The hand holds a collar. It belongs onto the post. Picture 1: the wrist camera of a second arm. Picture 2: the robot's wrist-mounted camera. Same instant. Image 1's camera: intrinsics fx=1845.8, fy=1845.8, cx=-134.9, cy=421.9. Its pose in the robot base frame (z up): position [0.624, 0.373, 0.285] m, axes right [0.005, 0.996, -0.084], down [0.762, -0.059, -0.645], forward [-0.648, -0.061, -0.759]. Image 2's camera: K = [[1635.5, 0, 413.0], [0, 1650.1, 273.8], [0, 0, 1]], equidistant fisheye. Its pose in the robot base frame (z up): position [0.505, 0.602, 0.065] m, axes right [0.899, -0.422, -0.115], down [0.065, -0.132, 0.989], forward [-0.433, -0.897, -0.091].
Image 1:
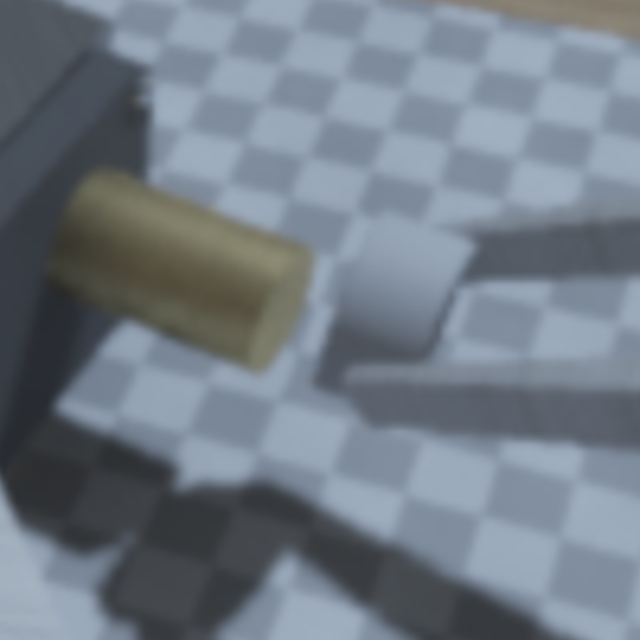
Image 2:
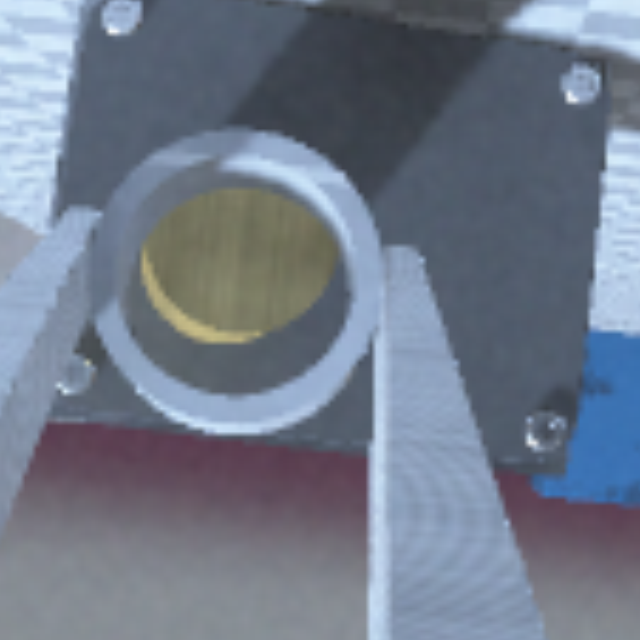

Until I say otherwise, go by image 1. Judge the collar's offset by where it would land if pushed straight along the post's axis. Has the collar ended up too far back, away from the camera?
No

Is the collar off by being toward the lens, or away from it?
Toward the lens, 6.2 mm.

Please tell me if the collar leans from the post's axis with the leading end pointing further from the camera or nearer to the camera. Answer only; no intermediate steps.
nearer

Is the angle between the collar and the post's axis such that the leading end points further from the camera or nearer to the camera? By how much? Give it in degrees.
nearer, 8 degrees

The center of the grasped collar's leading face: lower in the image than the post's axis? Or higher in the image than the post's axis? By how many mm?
higher, 5.9 mm

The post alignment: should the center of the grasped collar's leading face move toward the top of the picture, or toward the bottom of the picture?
down

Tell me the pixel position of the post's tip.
(283, 311)

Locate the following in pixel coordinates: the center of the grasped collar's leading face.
(348, 299)

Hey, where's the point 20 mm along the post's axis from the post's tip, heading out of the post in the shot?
(389, 353)

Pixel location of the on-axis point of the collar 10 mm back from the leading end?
(404, 320)

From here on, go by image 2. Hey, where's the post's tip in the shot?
(242, 234)

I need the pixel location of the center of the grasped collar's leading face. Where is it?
(238, 297)

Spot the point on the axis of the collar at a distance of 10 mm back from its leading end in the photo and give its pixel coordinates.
(236, 283)

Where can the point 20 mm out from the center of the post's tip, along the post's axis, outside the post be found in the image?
(254, 217)

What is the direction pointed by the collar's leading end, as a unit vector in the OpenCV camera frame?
[-0.08, 0.17, 0.98]

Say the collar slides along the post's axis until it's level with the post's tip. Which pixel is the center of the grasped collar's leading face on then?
(232, 302)

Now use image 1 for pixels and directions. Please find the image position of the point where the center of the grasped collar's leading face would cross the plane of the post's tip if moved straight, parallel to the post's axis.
(288, 276)
